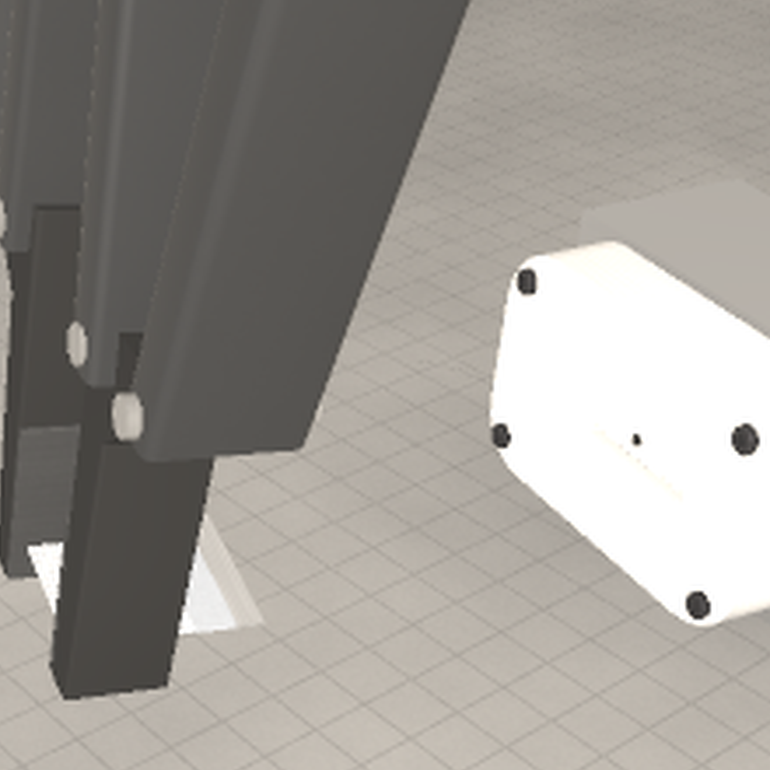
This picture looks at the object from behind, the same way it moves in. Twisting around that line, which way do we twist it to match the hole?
Counterclockwise.
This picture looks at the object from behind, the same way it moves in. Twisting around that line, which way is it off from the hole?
Clockwise.
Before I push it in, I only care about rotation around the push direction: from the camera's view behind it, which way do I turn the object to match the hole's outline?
Counterclockwise
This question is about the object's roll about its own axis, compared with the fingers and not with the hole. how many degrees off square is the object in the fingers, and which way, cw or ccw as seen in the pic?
6° cw
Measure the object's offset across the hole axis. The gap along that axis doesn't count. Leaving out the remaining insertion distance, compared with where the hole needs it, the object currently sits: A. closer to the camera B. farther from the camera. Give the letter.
A
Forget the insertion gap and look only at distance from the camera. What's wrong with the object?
Too close to the camera.
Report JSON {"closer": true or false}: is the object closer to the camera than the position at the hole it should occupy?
{"closer": true}
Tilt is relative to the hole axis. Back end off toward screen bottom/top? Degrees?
Toward screen top, 8°
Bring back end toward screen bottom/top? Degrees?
Toward screen bottom, 8°
